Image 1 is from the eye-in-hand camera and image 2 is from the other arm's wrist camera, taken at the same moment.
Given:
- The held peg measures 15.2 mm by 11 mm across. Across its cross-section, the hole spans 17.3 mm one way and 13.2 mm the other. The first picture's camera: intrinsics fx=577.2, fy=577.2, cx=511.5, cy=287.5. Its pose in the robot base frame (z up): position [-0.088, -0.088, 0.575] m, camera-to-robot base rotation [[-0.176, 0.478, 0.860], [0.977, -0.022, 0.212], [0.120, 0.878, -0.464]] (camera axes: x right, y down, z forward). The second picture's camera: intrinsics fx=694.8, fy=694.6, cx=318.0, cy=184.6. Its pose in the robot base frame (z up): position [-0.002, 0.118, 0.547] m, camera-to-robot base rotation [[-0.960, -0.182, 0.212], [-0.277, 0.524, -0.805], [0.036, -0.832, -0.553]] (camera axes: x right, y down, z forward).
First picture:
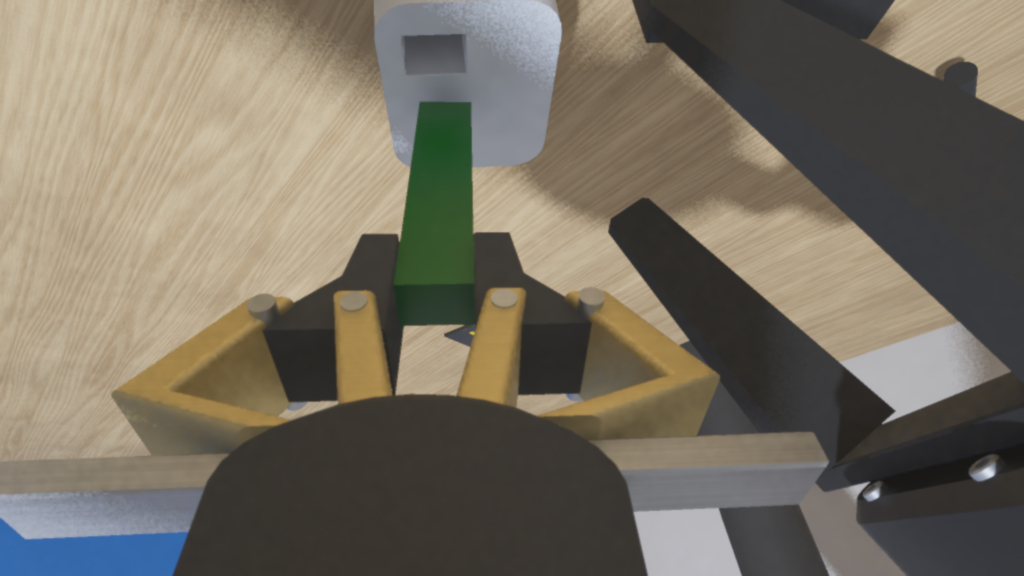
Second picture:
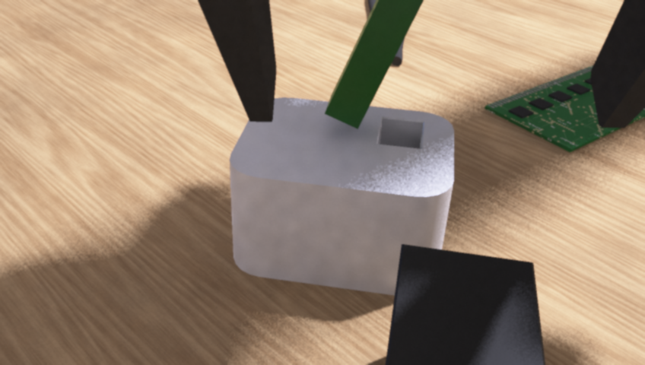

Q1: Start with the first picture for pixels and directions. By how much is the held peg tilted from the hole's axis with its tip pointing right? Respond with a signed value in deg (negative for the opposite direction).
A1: 4

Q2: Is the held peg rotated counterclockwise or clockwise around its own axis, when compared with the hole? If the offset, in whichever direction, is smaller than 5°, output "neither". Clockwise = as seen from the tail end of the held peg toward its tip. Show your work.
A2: Across its tip, its midline runs from [421, 119] to [471, 119]
Matched to the hole, that would run from [421, 119] to [471, 119]
So it's rolled about 0°
Final answer: neither

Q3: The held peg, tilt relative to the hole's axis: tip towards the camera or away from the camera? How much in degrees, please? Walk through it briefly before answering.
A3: If it were straight, the held peg would be seen about 46° from end-on
It's seen about 25° from end-on
Its tail end leans 46 - 25 = 21° towards the camera, so its tip points away from the camera
Final answer: 21° away

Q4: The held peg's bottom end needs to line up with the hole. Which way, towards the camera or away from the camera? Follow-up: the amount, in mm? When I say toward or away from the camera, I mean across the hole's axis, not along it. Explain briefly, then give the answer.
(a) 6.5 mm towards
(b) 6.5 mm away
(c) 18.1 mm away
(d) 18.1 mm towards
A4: The first picture: tip at [446, 119], hole at [435, 55]
The second picture: tip at [344, 111], hole at [401, 132]
Let g be the gap along the axis, d the offset away from the first picture's camera, and s the offset to the right in the first picture
s ≈ 1.6 mm
In the first picture it looks 17.8 mm out along the axis: 0.64 g + 0.77 d - 0.01 s = 17.8
In the second picture it looks 4.4 mm out along the axis: 0.88 g - 0.01 d - 0.48 s = 4.4
Solving: g = 6.1 mm, d = 18.1 mm
Final answer: d

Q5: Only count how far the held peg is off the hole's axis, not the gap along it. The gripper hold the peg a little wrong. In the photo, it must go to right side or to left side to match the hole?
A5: Left side

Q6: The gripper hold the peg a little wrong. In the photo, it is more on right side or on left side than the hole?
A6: Right side
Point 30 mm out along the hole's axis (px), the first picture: [441, 137]
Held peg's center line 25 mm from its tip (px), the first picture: [444, 160]
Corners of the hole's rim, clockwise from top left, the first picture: [401, 36], [465, 34], [466, 73], [406, 75]
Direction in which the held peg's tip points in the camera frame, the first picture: [-0.06, -0.66, 0.75]
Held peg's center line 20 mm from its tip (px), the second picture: [371, 55]
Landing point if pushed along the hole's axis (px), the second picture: [343, 128]
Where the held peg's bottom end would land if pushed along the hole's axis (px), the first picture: [445, 104]

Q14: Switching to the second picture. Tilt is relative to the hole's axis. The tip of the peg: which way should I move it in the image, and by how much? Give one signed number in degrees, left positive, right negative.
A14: -21°

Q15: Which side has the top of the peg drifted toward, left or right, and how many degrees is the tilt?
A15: Right, 21°
